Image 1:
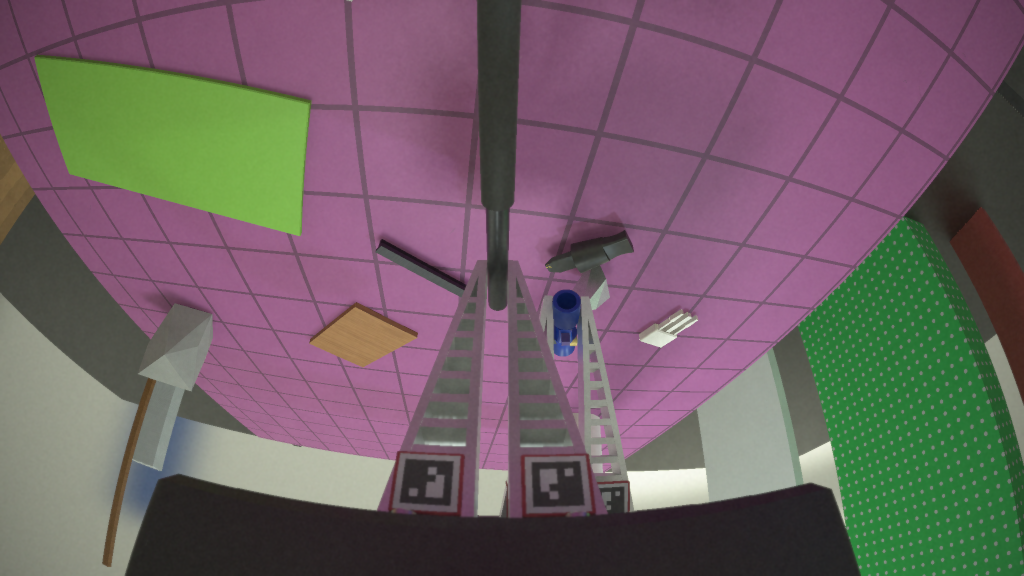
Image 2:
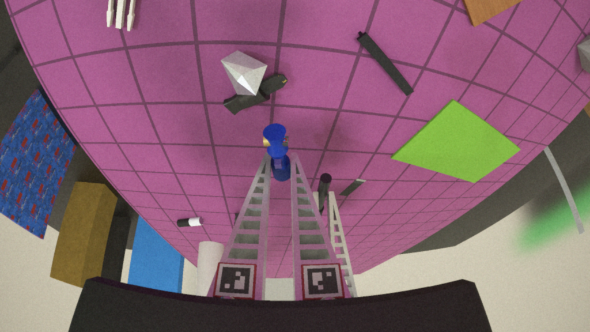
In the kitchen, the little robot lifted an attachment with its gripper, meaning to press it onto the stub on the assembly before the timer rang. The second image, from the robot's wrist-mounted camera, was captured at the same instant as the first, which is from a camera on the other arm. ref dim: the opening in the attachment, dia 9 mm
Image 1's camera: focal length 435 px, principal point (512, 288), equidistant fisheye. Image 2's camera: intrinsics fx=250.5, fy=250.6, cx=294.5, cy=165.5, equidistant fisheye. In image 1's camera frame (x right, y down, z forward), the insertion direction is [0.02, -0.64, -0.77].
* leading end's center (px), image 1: (566, 300)
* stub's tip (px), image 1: (497, 303)
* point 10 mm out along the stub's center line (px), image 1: (497, 316)
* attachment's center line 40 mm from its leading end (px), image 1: (563, 342)
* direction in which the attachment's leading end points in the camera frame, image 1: [-0.06, -0.57, -0.82]
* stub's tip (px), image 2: (326, 178)
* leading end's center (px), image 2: (282, 173)
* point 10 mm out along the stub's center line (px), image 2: (327, 171)
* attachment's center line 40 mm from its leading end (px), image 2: (275, 135)
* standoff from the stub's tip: 1 mm
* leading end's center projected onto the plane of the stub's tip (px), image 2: (282, 174)
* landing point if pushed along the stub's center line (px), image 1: (567, 298)

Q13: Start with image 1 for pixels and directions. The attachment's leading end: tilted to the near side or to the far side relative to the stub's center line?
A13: near side

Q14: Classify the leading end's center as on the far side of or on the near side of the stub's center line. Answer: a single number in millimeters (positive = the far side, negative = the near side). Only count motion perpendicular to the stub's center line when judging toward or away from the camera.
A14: 6

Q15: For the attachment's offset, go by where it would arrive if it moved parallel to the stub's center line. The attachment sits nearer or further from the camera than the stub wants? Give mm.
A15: Further, 6 mm.

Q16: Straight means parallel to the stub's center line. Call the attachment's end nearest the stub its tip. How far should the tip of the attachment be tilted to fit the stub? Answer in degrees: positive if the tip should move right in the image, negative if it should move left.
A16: +4°

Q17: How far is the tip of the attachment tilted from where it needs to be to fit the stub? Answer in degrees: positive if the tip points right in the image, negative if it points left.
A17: -4°

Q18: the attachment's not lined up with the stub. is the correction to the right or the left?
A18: to the left
